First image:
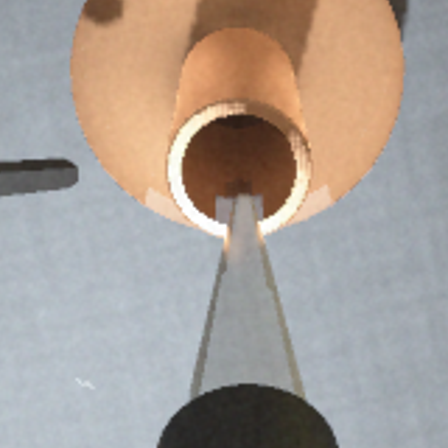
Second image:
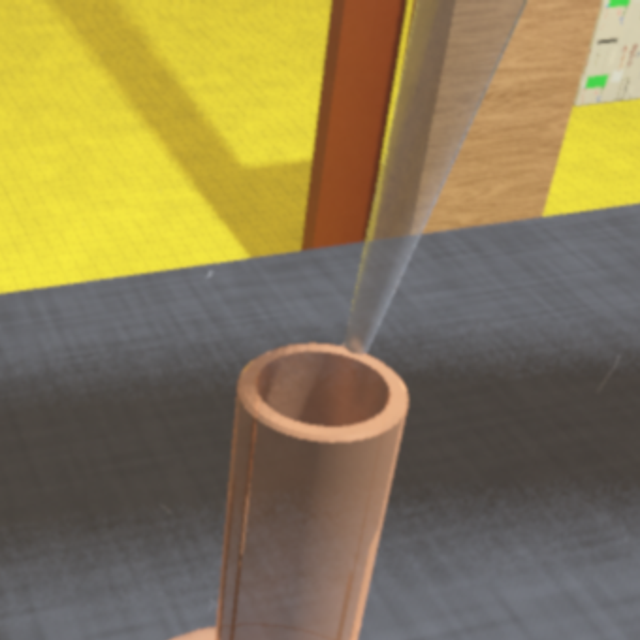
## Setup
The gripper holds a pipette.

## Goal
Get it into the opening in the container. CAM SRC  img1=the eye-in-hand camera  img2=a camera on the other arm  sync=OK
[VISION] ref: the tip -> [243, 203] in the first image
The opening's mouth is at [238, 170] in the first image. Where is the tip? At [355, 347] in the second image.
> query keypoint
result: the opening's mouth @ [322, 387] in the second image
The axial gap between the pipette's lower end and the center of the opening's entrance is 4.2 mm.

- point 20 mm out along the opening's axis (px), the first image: [239, 218]
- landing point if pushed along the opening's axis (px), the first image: [243, 194]

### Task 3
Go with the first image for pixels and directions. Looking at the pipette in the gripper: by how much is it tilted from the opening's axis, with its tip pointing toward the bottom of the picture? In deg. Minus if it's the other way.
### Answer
-8
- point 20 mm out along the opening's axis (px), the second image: [351, 196]
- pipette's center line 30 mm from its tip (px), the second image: [462, 25]

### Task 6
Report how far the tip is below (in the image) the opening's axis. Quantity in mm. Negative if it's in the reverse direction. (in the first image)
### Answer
2.8

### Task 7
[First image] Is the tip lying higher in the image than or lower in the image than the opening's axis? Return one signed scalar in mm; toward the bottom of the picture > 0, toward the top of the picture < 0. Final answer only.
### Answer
2.8
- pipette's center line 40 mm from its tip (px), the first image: [246, 384]
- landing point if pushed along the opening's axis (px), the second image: [349, 383]

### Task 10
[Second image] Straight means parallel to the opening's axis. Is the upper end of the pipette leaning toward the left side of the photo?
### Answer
No

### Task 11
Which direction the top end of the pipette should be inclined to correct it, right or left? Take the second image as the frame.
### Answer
It should be inclined to the left.
